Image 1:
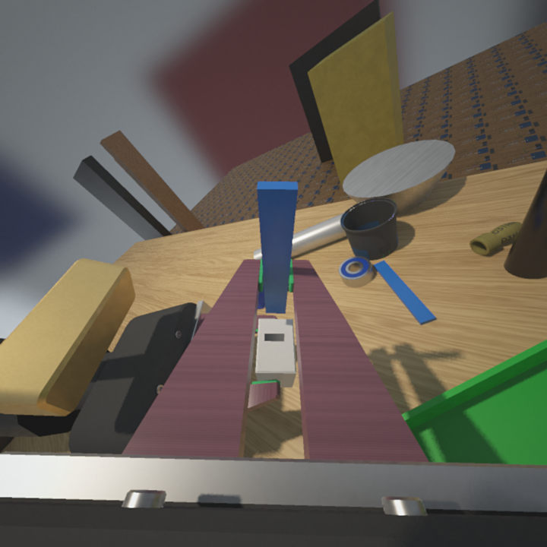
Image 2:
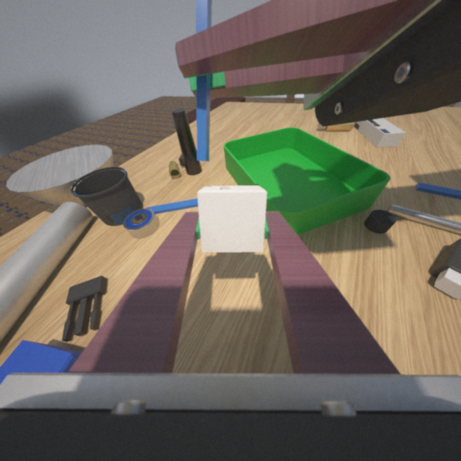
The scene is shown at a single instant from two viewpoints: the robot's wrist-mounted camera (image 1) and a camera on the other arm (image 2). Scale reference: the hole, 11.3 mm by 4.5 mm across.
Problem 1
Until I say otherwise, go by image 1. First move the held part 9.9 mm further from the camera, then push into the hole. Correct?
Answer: No. That move goes the wrong way. Swing the held part's rear end 4° further from the camera, pivoting on its tip. Move the held part 9.9 mm nearer to the camera. Then guide it straight in.
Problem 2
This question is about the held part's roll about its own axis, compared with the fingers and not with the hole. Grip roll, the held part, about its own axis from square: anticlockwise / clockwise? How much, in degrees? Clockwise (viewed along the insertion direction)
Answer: 0°
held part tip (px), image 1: (275, 310)
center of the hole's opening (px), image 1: (274, 337)
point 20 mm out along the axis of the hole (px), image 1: (274, 319)
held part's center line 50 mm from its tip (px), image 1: (276, 242)
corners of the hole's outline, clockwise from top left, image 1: (264, 333), (284, 333), (284, 341), (264, 341)
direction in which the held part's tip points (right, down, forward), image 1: [0.00, 0.61, 0.79]
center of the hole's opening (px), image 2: (225, 188)
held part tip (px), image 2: (203, 161)
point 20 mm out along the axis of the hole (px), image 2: (224, 141)
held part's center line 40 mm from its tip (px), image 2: (204, 46)
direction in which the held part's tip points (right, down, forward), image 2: [-0.06, 0.93, 0.35]
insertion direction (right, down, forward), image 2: [0.01, 0.94, 0.35]
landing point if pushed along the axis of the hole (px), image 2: (205, 188)
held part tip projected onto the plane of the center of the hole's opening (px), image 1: (275, 321)
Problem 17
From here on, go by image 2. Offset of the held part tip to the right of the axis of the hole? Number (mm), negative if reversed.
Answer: -9.8
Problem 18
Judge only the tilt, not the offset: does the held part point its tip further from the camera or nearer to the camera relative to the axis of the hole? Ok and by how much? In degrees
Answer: 0°
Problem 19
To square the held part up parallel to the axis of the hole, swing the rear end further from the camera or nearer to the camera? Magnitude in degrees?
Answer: 0°
